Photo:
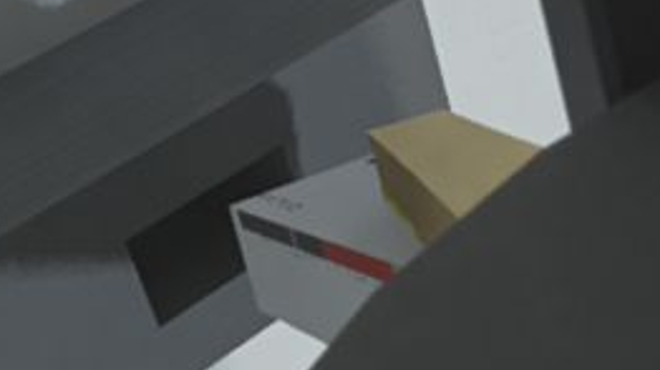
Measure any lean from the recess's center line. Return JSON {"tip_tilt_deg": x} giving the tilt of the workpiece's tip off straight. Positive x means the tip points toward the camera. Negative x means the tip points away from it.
{"tip_tilt_deg": -15.5}
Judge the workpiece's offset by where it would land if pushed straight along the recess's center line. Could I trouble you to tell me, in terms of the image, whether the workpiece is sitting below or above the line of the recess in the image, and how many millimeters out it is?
Above, 8.3 mm
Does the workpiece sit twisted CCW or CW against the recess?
It sits twisted 8.3° CW.
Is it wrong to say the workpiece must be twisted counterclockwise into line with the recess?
No
